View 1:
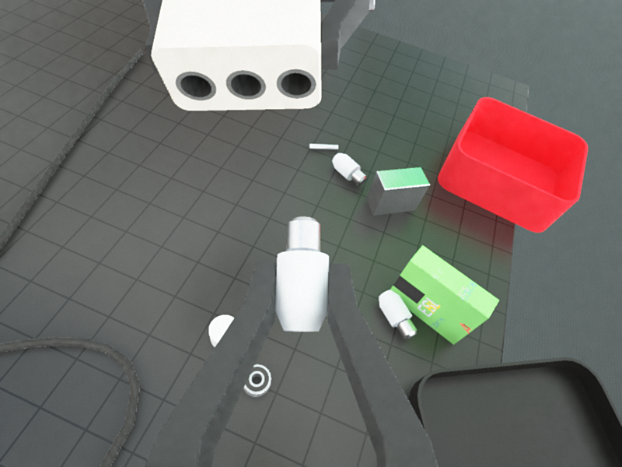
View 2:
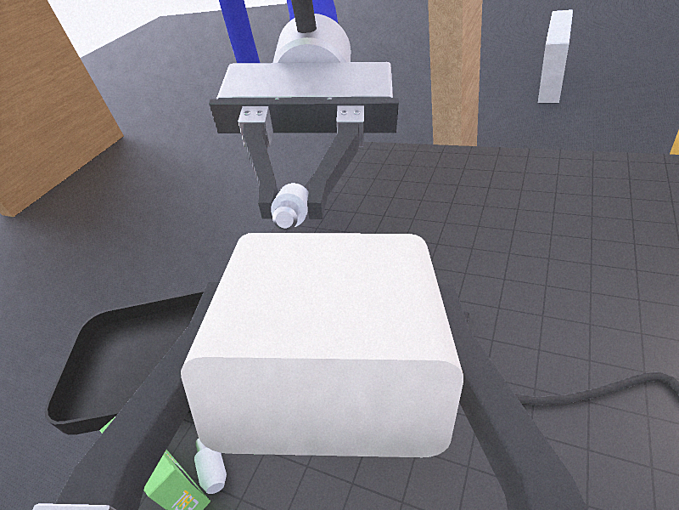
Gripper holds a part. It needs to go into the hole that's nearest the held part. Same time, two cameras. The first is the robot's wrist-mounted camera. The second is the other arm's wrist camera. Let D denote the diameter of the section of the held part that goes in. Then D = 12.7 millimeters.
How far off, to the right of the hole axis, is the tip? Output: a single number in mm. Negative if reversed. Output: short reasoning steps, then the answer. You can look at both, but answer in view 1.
Tip at (303, 220), hole at (296, 84)
Gap along the axis ≈ 61.2 mm
Pushed straight in, it lands at (304, 94)
Its miss has a component of 8.8 px to the right
Scale that way ≈ 2.31 px/mm
Offset = 8.8 / 2.31 = 3.8 mm
Answer: 3.8

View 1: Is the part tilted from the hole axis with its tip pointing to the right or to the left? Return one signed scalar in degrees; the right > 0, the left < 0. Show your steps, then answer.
Tip at (303, 220)
30 mm back along its center line: (301, 300)
If it were straight, that would be at (303, 298)
The difference has a component of 1.2 px to the left
At about 2.82 px/mm, that's 1.2 / 2.82 = 0.4 mm
Its back end leans asin(0.4 / 30) = 1° that way, so its tip points to the right
Answer: 1

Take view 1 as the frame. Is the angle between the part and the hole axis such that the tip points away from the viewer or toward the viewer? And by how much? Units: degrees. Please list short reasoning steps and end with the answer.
If it were straight, the part would be seen about 65° from end-on
It's seen about 73° from end-on
Its back end leans 73 - 65 = 8° away from the viewer, so its tip points toward the viewer
Answer: 8° toward

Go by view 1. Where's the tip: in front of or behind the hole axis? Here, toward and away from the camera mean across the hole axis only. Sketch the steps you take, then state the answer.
View 1: tip at (303, 220), hole at (296, 84)
View 2: tip at (284, 219), hole at (270, 281)
Let g be the gap along the axis, d the offset away from view 1's camera, and s the offset to the right in view 1
s ≈ 3.8 mm
In view 1 it looks 48.2 mm out along the axis: 0.72 g + 0.69 d - 0.01 s = 48.2
In view 2 it looks 31.4 mm out along the axis: 0.6 g - 0.74 d - 0.29 s = 31.4
Solving: g = 61.4 mm, d = 5.9 mm
Answer: Behind
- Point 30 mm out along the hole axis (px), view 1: (295, 142)
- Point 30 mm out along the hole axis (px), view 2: (281, 240)
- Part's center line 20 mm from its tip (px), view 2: (290, 207)
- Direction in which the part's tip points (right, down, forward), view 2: [-0.05, 0.41, -0.91]
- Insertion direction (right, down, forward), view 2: [-0.03, 0.53, -0.85]
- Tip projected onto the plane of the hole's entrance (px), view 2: (262, 294)
